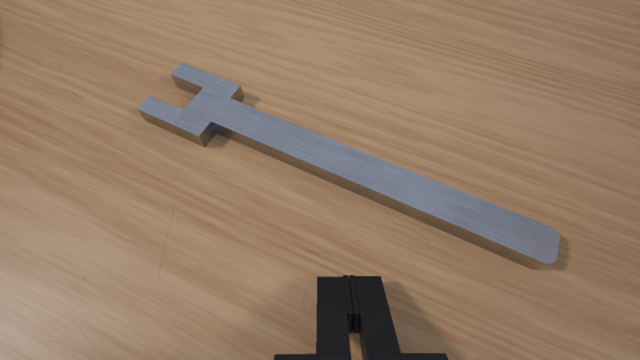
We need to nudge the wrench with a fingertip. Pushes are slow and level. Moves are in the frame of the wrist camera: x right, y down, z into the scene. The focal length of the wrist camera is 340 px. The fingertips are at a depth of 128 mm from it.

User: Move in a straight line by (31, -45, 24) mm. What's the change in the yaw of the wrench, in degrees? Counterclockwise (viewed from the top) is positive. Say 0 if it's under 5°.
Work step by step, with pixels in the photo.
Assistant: The push goes from (348, 284) to (413, 167).
In the photo, it goes mostly up.
The center of mass is at (313, 153).
The push's line passes right of the center of mass.
Pushing up, right of the center of mass, turns it counterclockwise.
Answer: 15
